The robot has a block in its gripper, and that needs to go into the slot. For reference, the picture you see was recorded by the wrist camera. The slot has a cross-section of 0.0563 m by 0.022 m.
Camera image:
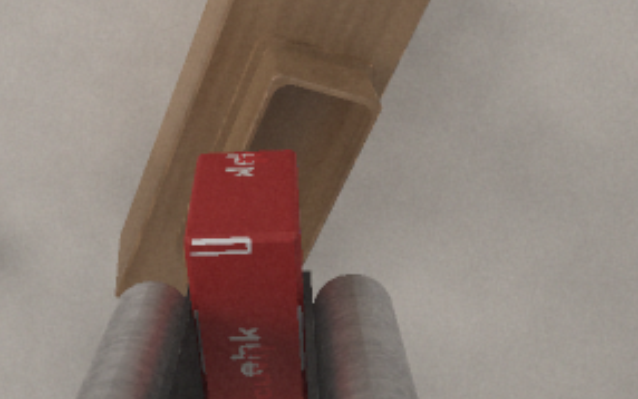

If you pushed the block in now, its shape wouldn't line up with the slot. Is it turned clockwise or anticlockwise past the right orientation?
It's turned anticlockwise past it.
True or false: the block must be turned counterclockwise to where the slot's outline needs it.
False
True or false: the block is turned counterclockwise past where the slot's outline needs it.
True
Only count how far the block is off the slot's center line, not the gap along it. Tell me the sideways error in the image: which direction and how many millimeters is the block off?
Left, 7 mm
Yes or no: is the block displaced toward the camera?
Yes
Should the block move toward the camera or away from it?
away
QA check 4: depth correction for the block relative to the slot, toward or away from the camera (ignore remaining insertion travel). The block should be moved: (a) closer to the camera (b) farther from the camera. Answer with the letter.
b
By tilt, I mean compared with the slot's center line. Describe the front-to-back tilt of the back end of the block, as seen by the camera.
Leaning toward the camera
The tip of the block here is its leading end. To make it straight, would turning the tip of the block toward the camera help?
Yes
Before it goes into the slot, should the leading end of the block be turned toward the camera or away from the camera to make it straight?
toward
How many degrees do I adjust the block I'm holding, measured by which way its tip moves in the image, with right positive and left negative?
-7°
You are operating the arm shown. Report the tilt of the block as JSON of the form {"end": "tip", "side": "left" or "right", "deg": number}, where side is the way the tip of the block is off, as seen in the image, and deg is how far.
{"end": "tip", "side": "right", "deg": 7}
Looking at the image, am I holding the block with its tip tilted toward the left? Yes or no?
No
